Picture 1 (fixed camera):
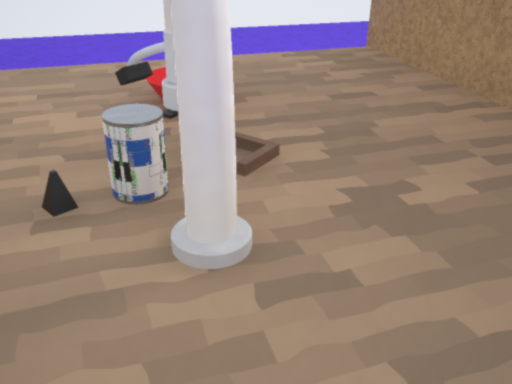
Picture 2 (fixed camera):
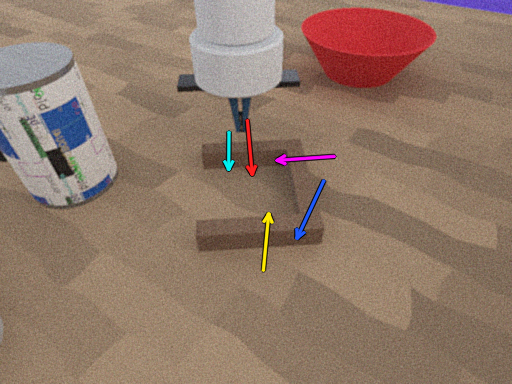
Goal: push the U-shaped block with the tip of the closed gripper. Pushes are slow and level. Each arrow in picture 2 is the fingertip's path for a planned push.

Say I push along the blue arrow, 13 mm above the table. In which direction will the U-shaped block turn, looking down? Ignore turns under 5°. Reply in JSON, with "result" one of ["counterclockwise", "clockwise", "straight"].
{"result": "clockwise"}
